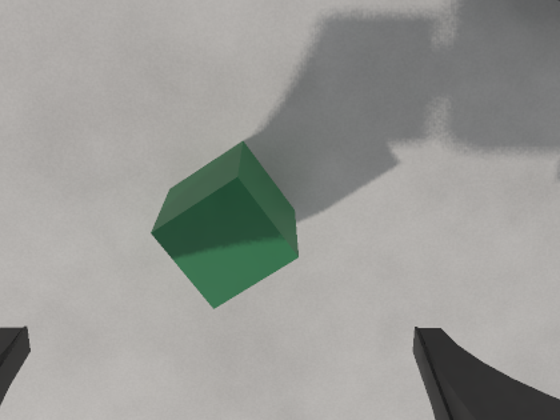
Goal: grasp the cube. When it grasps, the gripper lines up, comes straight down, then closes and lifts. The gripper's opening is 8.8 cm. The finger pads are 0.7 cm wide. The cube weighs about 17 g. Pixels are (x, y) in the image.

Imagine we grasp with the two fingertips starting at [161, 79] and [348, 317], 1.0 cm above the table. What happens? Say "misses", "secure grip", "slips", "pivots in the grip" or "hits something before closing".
secure grip
